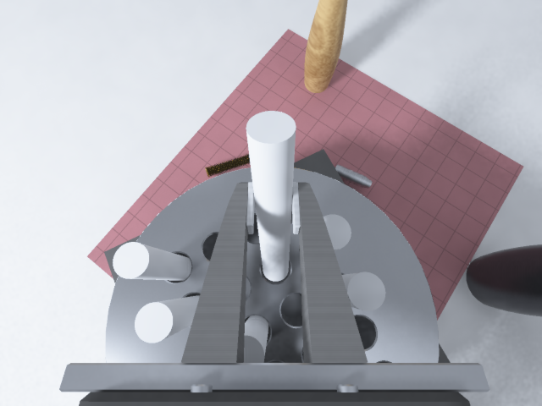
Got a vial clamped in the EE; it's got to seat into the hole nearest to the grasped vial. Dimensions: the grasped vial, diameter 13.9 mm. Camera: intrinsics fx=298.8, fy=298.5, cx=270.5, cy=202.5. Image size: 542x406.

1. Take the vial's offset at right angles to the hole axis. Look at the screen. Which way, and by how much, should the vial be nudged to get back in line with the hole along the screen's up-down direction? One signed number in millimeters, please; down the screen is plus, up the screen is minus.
-1.2 mm
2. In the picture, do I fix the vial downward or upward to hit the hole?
Fix it upward in the picture.
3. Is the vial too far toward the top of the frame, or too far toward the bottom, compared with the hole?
Too far toward the bottom
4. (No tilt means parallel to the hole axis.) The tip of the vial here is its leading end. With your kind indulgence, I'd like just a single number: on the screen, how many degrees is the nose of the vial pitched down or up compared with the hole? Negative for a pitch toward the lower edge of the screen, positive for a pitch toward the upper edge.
-20.8°
